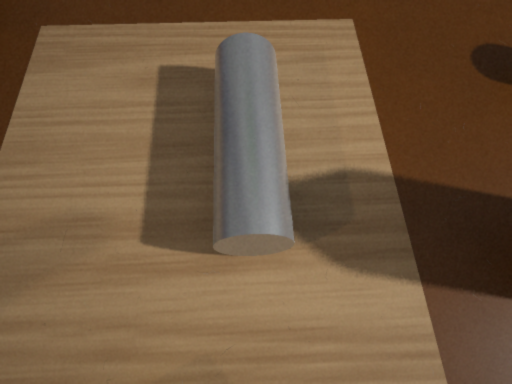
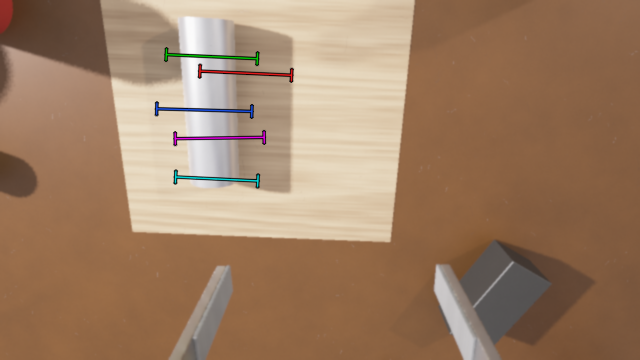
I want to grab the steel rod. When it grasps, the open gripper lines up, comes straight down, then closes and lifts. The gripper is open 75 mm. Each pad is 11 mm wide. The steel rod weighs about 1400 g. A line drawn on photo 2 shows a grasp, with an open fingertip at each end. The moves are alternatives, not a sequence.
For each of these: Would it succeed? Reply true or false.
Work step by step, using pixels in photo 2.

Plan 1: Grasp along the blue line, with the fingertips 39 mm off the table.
Open fingertips: (156, 108) and (251, 111)
Way in: clear.
The fingers overlap it by 2 mm from their tips.
They meet a corner or a slope.
That's too steep for friction to hold.
Answer: false

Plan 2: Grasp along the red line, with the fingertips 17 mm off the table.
Open fingertips: (199, 71) and (291, 75)
Way in: a finger hits the steel rod at (189, 65).
Answer: false
